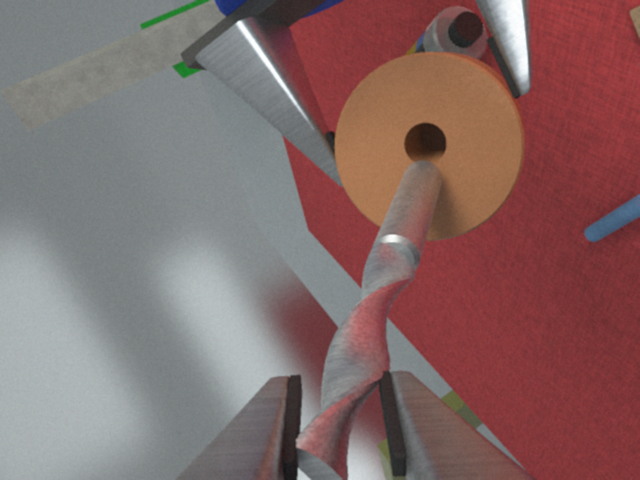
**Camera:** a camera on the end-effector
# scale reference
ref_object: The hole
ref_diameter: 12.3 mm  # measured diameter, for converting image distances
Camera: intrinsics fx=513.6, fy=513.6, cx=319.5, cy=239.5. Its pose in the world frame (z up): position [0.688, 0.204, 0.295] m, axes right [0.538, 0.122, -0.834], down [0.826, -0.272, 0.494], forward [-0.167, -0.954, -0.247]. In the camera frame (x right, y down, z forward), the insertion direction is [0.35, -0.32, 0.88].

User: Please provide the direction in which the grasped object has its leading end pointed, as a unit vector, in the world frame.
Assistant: [-0.39, -0.59, -0.71]
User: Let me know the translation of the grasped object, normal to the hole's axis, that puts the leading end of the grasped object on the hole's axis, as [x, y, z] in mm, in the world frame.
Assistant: [-7.0, 5.3, -3.3]
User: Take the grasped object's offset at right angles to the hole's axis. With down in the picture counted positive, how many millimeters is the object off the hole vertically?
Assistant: 9.4 mm
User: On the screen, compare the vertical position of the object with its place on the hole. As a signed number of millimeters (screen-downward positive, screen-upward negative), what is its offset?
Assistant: +9.4 mm
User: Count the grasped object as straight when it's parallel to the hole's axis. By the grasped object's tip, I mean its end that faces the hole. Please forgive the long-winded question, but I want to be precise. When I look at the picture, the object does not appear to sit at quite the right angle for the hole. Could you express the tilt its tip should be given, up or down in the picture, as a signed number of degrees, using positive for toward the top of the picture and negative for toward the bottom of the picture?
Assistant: -12°
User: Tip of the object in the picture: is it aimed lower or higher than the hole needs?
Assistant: higher
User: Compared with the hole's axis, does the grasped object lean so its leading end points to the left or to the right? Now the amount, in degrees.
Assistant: left, 2°
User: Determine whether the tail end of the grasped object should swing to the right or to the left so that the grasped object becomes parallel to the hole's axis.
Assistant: left
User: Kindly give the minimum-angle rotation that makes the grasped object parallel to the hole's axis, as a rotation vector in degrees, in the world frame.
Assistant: [-6, -6, 8]
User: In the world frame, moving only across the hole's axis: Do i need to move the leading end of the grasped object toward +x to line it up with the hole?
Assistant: no
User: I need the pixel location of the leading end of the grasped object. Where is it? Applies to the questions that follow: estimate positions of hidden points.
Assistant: [423, 176]
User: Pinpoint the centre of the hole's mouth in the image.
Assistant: [425, 144]
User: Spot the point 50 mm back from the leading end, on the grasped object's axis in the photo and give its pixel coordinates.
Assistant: [389, 271]
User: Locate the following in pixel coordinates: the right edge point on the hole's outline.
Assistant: [446, 145]
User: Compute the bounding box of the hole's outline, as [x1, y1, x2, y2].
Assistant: [404, 122, 446, 164]
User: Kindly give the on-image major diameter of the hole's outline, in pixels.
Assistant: 43 px
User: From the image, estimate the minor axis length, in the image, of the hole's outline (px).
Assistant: 42 px
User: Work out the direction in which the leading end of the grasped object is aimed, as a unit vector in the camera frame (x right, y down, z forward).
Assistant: [0.31, -0.51, 0.80]
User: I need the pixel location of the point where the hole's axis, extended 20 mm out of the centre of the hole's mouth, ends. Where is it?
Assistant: [411, 156]
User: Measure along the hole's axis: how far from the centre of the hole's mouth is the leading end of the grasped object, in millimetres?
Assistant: Unclear from nearly end-on: about 0 to 11 mm. A look from the side would help.
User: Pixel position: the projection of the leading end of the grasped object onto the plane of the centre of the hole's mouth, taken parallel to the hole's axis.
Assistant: [424, 175]
